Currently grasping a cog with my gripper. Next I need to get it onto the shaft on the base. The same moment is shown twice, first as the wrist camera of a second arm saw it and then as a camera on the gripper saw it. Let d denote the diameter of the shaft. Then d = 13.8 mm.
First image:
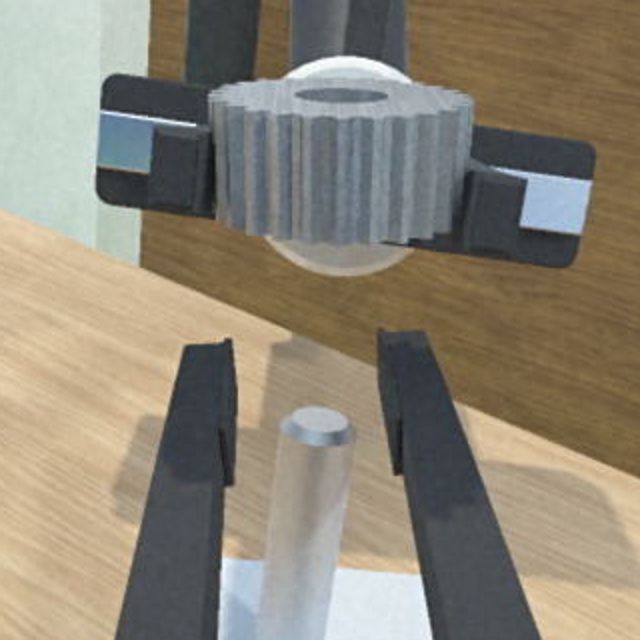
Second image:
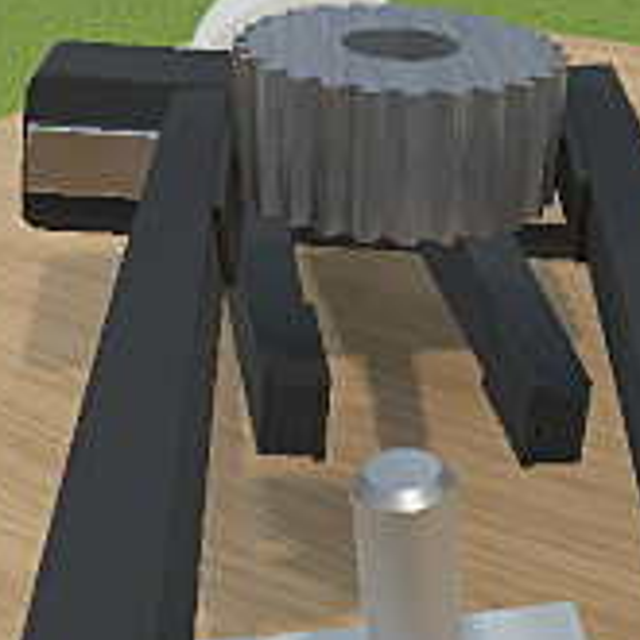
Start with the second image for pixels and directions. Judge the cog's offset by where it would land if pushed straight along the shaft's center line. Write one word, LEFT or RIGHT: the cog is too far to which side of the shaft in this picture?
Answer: RIGHT

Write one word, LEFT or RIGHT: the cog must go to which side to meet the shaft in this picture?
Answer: LEFT

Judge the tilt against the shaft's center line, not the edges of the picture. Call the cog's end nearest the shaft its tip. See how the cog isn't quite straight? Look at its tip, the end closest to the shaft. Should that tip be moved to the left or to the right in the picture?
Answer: Right

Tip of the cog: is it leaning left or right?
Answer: Left.

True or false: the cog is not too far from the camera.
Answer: False

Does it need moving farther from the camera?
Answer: No.
